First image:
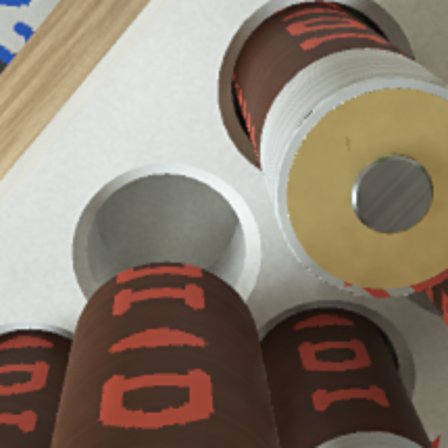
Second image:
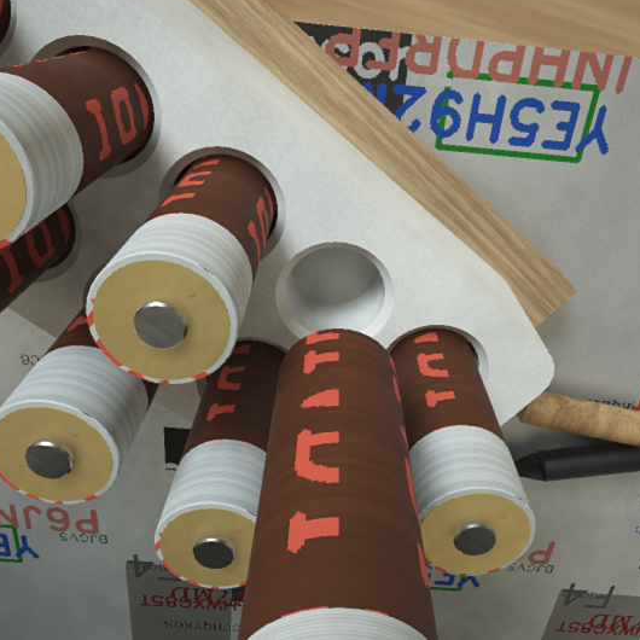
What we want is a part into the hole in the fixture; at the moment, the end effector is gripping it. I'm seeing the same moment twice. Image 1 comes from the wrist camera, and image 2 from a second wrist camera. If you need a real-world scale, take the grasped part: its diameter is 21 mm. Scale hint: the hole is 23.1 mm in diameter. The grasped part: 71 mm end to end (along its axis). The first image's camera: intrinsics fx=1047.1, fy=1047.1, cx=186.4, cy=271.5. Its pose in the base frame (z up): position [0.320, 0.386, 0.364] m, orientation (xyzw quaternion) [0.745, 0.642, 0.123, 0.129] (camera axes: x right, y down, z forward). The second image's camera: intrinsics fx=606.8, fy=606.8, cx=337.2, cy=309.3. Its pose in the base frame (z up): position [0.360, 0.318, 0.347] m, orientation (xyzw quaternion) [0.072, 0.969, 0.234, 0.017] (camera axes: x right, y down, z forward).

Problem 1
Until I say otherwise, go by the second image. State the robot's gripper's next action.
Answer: It's lined up and straight, so push it straight in.
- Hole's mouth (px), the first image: x=166, y=255
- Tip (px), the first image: x=166, y=347
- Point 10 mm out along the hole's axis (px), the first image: x=166, y=280
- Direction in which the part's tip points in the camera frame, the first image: [-0.02, -0.35, 0.94]
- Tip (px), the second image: x=337, y=378
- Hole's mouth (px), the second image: x=335, y=297
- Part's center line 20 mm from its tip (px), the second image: x=337, y=453
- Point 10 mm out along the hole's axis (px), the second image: x=334, y=318
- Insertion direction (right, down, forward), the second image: [0.00, -0.46, 0.89]
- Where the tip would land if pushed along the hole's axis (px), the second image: x=337, y=297
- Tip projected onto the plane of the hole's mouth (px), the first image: x=166, y=251
